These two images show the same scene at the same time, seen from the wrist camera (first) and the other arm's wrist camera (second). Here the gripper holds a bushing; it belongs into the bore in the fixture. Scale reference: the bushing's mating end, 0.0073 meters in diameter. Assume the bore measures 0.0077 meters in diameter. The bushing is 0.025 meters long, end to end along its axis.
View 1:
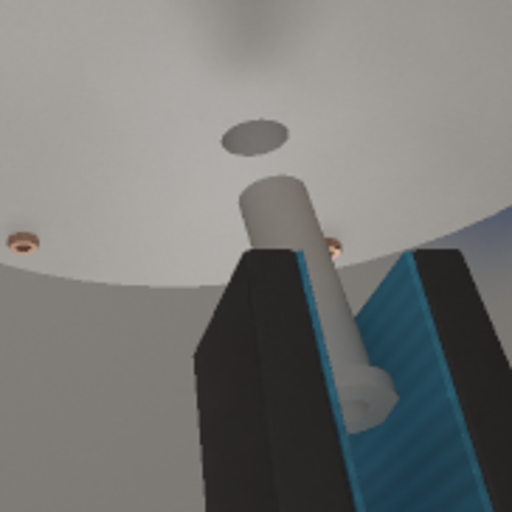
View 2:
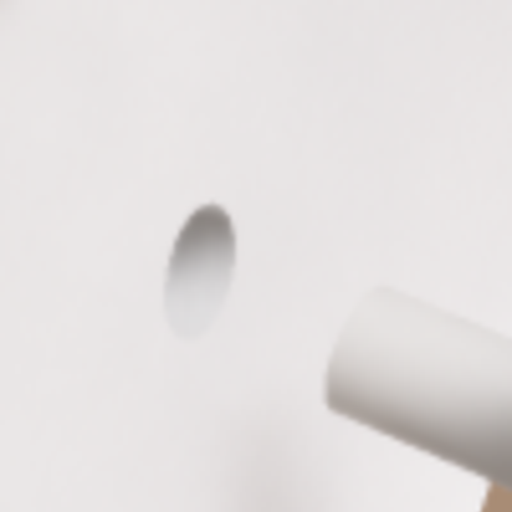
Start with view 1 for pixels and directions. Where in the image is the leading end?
[272, 196]

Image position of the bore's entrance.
[254, 138]

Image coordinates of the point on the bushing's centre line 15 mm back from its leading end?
[311, 314]

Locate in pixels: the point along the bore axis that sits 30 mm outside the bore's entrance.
[300, 386]

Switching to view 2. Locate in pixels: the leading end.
[360, 349]

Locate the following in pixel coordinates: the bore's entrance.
[200, 272]

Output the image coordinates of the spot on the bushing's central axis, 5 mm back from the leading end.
[441, 384]

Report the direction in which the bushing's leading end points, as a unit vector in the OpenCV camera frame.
[-0.86, -0.38, 0.35]

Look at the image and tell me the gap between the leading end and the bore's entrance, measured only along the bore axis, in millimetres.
10

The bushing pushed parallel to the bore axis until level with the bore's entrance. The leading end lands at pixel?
[205, 311]

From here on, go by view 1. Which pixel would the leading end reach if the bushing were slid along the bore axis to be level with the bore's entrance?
[259, 125]

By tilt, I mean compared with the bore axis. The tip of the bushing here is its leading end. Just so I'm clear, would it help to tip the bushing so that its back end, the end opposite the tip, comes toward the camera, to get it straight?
No

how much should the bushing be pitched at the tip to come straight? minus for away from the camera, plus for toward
+7°

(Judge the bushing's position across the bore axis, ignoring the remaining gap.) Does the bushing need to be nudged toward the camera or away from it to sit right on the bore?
Away from it

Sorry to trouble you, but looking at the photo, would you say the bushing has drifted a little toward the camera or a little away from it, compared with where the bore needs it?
toward

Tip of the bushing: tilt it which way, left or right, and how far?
6° to the right

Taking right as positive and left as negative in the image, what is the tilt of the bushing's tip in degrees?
-6°

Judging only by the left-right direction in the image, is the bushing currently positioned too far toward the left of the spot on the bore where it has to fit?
No

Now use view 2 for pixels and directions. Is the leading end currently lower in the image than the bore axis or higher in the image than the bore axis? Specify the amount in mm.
2 mm lower
